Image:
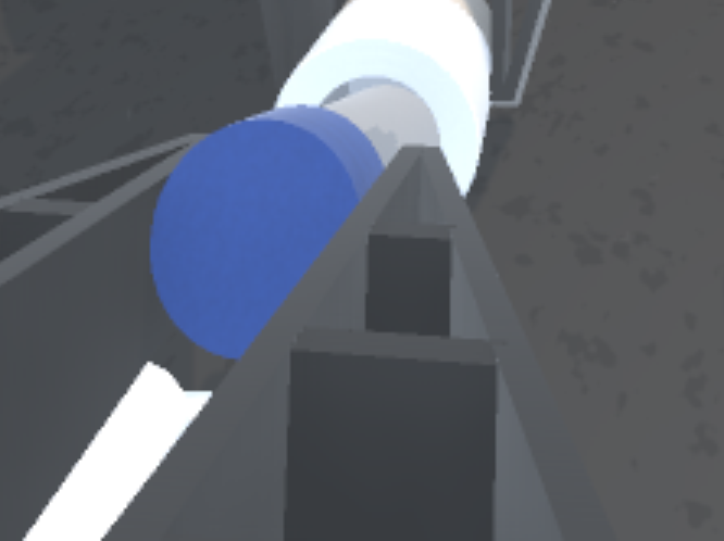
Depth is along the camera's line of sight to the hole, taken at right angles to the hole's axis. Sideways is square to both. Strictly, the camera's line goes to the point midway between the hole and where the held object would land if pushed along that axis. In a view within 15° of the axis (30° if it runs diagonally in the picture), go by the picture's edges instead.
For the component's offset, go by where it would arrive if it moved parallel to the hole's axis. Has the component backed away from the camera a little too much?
No
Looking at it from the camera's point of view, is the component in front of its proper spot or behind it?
front
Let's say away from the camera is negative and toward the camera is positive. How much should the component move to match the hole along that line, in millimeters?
-2.5 mm
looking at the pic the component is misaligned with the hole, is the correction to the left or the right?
to the left
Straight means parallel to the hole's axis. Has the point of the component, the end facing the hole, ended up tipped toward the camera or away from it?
Away from it
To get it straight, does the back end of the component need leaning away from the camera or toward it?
Away from the camera
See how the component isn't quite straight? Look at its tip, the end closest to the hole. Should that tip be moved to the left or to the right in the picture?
Left
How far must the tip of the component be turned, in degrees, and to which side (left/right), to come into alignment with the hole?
9 degrees, left
